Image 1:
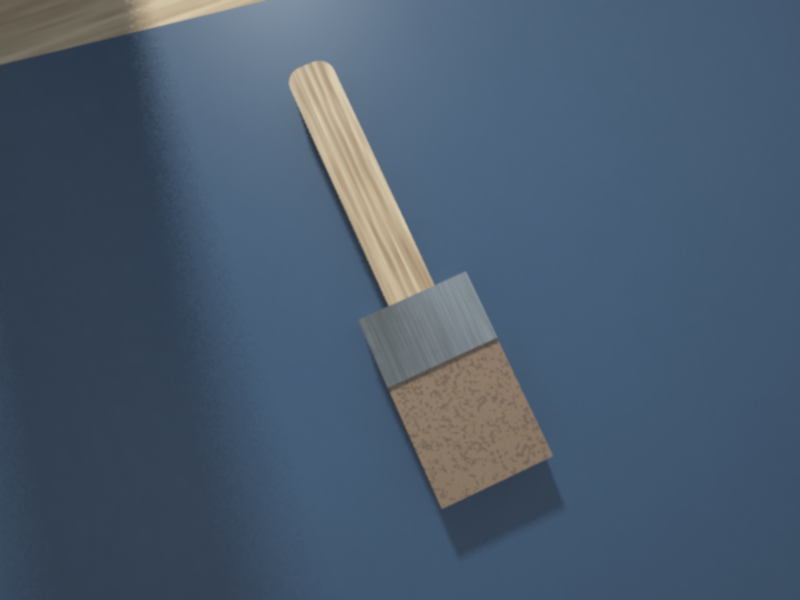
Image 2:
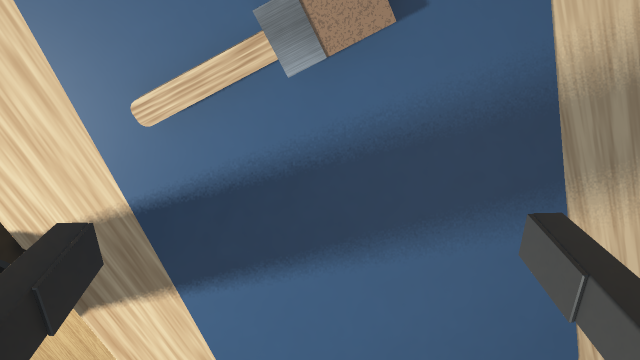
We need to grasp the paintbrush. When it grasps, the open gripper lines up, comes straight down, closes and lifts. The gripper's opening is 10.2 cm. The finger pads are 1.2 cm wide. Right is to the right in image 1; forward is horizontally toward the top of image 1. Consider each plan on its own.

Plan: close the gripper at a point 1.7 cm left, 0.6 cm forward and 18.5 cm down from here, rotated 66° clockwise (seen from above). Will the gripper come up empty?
Yes.

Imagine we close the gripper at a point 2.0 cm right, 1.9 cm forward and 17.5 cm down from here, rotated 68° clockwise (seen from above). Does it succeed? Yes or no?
No

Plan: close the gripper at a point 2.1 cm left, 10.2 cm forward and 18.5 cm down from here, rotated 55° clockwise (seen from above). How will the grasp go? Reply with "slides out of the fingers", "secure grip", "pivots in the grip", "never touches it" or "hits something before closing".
secure grip
